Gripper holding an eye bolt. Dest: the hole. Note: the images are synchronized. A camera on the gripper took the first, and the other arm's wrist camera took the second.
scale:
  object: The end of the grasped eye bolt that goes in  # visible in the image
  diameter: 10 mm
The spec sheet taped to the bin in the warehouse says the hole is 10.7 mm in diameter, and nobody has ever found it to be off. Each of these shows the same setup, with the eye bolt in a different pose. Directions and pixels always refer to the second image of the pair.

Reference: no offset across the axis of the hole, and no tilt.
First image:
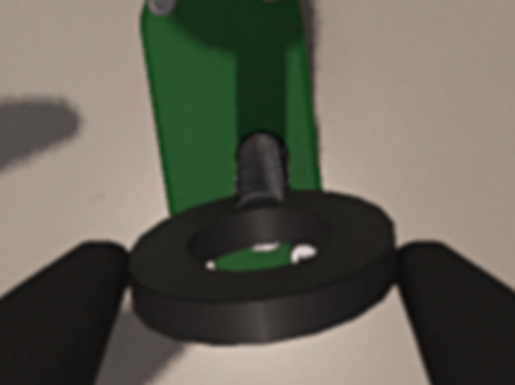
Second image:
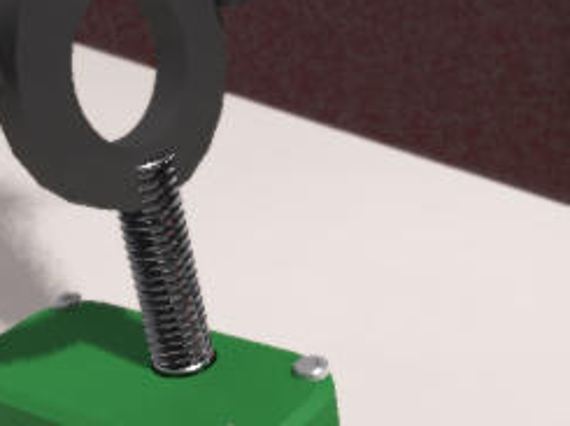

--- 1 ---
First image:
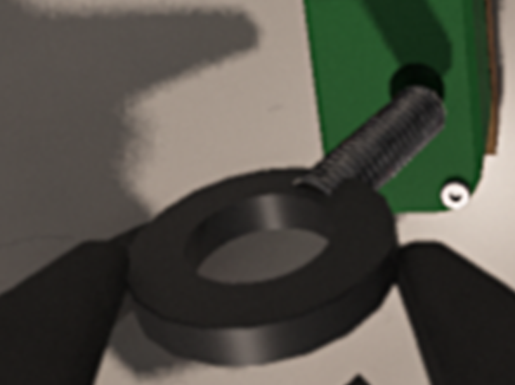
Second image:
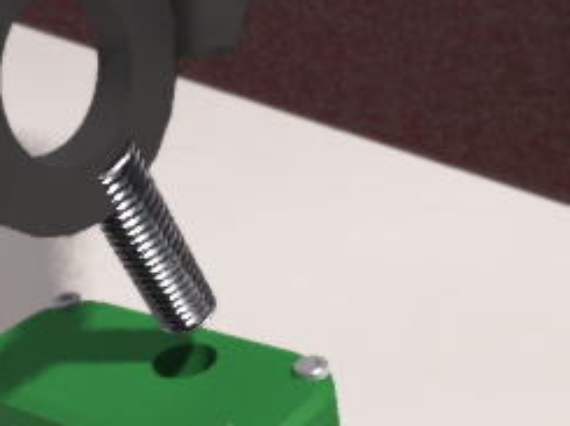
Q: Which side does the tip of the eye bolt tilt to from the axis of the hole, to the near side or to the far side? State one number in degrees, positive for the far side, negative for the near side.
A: 20

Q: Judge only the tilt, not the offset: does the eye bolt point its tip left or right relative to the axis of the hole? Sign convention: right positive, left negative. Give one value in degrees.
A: 12

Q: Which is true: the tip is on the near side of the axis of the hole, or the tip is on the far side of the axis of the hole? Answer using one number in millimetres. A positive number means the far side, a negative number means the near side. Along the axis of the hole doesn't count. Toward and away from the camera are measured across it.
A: 0.5

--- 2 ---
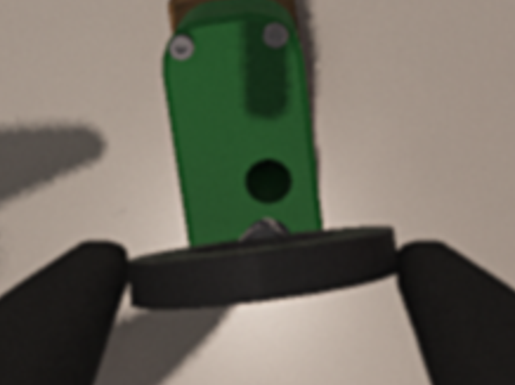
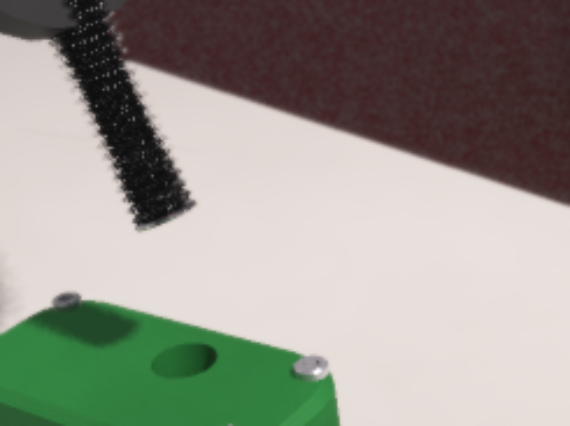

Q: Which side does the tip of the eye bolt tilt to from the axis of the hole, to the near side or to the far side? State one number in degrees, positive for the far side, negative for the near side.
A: -15

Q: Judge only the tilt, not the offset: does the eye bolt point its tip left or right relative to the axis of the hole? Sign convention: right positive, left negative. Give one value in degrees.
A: 12

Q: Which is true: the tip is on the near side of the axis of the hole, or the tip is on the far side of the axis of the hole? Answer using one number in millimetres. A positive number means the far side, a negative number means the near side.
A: -3.3

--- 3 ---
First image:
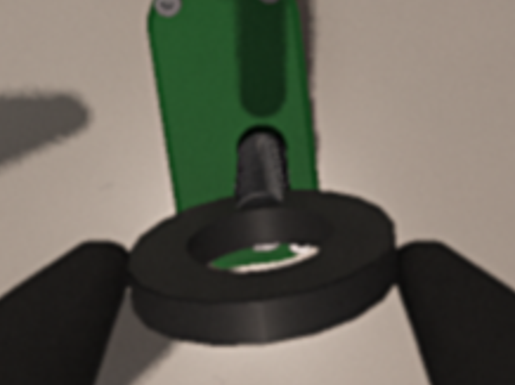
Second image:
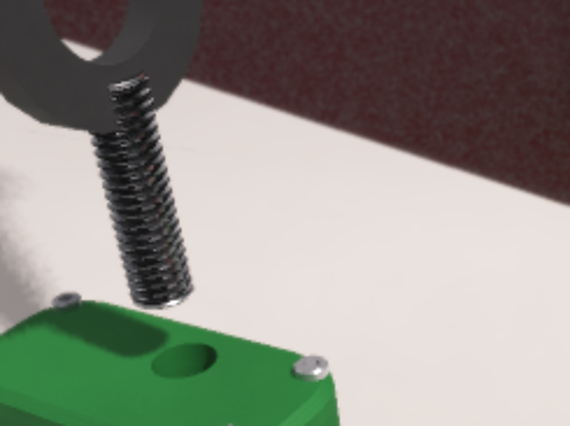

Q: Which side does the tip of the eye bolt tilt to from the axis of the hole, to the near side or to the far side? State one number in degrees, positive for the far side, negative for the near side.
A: -1

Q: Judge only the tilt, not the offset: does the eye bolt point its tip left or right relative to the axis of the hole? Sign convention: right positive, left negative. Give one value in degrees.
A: 0

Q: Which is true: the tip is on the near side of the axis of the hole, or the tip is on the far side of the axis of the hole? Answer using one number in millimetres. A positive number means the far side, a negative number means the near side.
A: 1.5

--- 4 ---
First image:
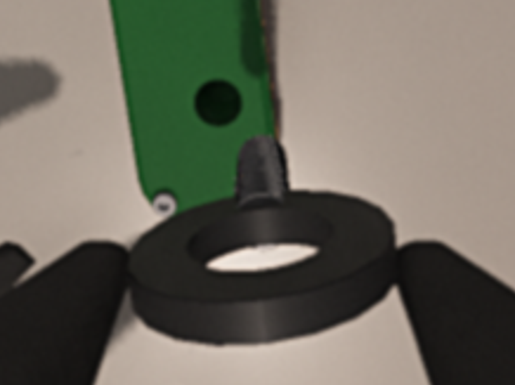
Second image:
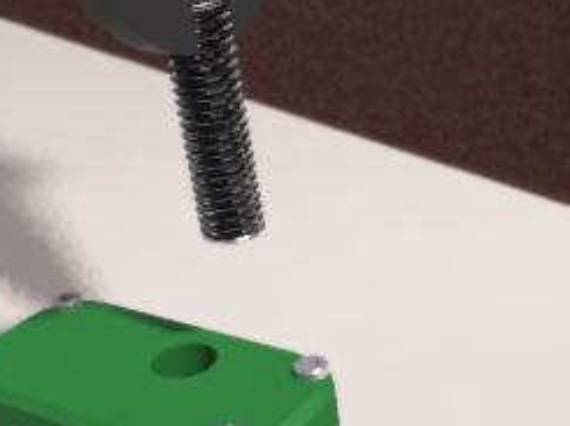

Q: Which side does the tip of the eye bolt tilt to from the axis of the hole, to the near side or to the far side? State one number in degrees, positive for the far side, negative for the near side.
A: 0

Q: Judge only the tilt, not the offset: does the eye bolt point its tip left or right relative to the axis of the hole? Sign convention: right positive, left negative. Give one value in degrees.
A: 0

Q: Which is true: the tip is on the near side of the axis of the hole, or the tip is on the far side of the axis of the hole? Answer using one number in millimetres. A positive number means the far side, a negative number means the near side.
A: 0.9
